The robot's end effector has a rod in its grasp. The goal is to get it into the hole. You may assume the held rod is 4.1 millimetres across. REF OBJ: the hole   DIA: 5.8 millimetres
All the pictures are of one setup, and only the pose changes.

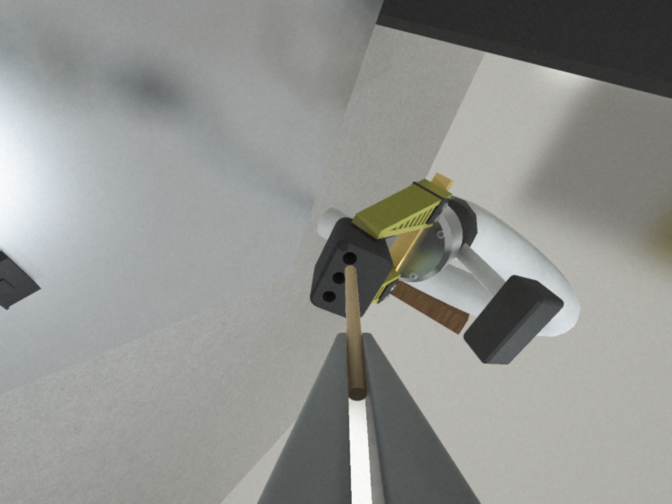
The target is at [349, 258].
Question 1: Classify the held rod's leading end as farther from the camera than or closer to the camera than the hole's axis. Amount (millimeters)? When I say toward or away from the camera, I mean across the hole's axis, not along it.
0 mm
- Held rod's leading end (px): [350, 270]

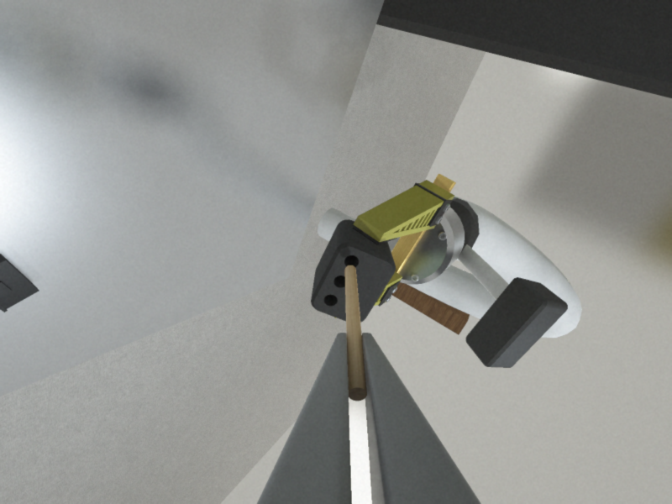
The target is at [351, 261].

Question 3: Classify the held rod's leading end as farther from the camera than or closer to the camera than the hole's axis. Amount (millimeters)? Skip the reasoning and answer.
0 mm
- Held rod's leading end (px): [350, 270]

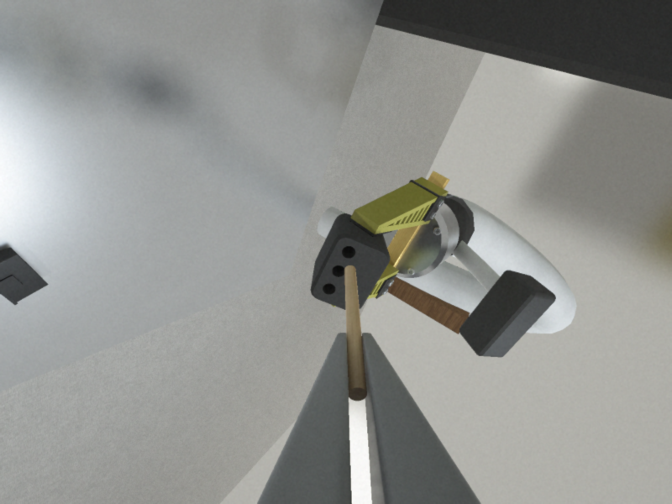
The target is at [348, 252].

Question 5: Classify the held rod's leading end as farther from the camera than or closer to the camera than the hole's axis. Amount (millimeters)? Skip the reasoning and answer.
0 mm
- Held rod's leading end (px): [350, 270]

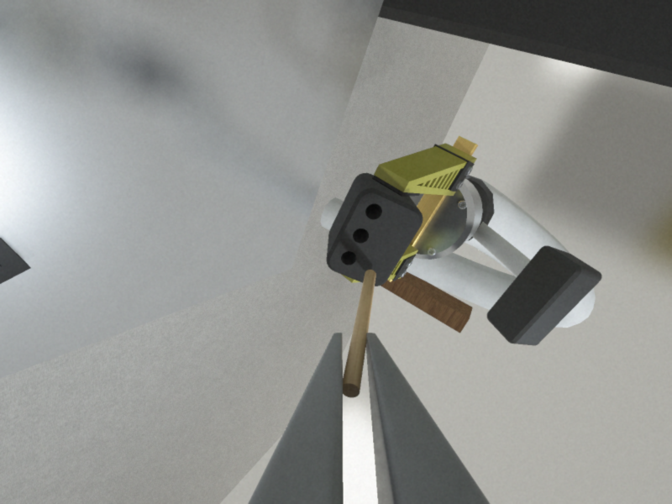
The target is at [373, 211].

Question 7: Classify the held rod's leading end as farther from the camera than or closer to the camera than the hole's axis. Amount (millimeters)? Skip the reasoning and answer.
Farther, 22 mm
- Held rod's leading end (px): [370, 274]
